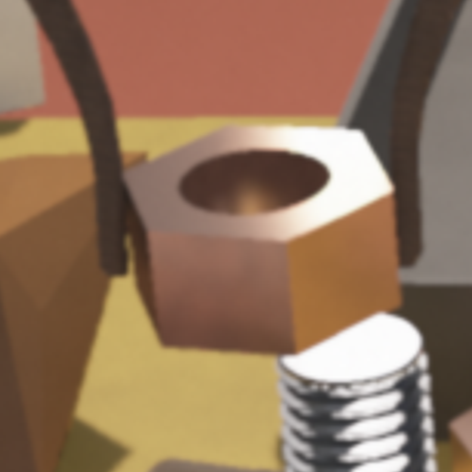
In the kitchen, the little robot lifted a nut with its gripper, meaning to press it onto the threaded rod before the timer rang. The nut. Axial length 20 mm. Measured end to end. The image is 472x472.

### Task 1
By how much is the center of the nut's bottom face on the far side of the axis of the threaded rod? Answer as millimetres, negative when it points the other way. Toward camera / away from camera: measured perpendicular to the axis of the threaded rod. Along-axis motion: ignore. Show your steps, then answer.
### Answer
Leading end at (266, 297), threaded rod at (349, 346)
Gap along the axis ≈ 6.4 mm
Pushed straight on, it lands at (270, 332)
Its miss has a component of 20.5 px further from the camera
Scale that way ≈ 2.93 px/mm
Offset = 20.5 / 2.93 = 7.0 mm
So: 7.0
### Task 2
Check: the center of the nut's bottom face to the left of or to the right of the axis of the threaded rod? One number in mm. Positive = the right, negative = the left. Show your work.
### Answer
Leading end at (266, 297), threaded rod at (349, 346)
Gap along the axis ≈ 6.4 mm
Pushed straight on, it lands at (270, 332)
Its miss has a component of 77.8 px to the left
Scale that way ≈ 6.33 px/mm
Offset = 77.8 / 6.33 = 12.3 mm
So: -12.3
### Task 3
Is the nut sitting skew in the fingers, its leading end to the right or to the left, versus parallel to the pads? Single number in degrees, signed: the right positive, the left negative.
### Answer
0
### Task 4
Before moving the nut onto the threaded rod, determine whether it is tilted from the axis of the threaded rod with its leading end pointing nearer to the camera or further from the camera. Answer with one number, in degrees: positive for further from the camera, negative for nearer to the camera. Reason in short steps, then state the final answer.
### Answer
Leading end at (266, 297)
20 mm back along its center line: (255, 183)
If it were straight, that would be at (255, 183)
The difference has a component of 0.0 px further from the camera
At about 2.76 px/mm, that's 0.0 / 2.76 = 0.0 mm
Its tail end leans asin(0.0 / 20) = 0° that way
So: 0
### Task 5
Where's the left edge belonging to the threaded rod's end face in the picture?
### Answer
(280, 352)
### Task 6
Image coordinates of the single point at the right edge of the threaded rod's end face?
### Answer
(418, 339)
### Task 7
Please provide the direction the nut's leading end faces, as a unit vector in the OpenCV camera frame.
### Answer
[0.08, 0.88, 0.46]
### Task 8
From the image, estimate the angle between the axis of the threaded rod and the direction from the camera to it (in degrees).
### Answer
62
